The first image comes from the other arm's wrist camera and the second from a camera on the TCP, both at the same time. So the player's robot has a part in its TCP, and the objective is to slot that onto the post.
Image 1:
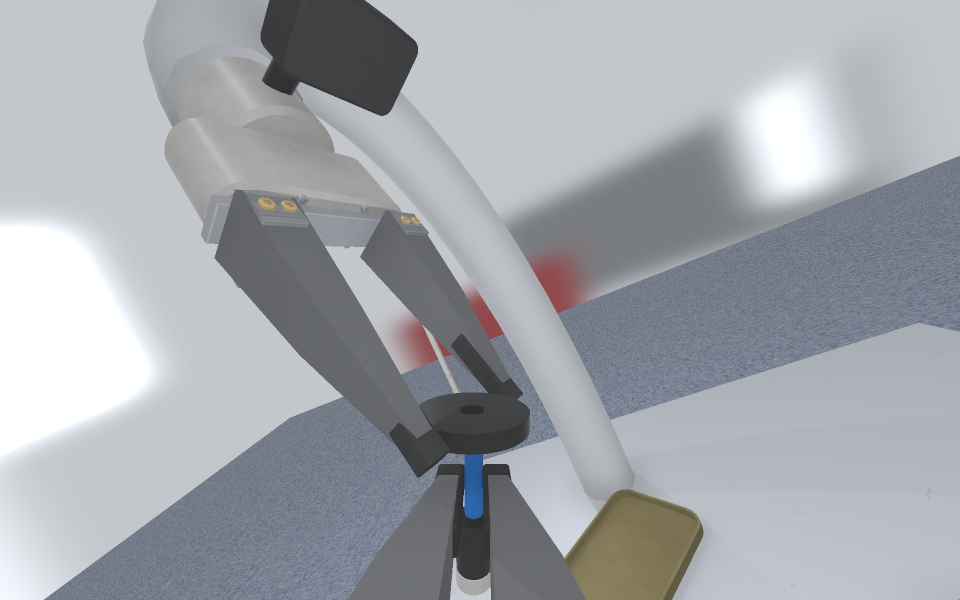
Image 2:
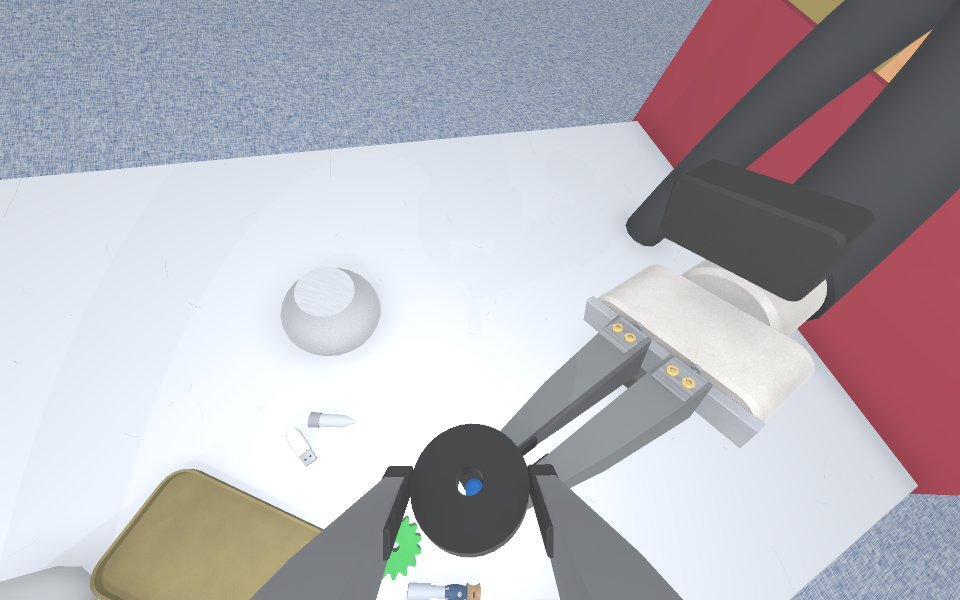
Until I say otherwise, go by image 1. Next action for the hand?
Swing the part's back end 5° towards the camera, pivoting on its leading end. Shift the part 1.6 mm towards the camera. Then guide it straight on.
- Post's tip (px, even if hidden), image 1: [473, 437]
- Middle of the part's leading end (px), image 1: [472, 427]
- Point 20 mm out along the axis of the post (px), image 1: [473, 387]
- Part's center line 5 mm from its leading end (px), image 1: [472, 414]
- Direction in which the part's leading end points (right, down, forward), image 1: [0.00, 1.00, 0.04]
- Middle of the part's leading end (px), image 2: [471, 486]
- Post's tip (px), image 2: [474, 486]
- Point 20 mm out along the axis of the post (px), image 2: [473, 465]
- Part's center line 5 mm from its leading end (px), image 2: [470, 482]
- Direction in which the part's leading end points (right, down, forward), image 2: [0.08, 0.71, 0.70]
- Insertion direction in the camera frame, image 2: [0.00, 0.74, 0.67]
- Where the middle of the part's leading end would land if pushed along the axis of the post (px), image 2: [471, 490]
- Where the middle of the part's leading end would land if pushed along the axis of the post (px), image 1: [472, 435]
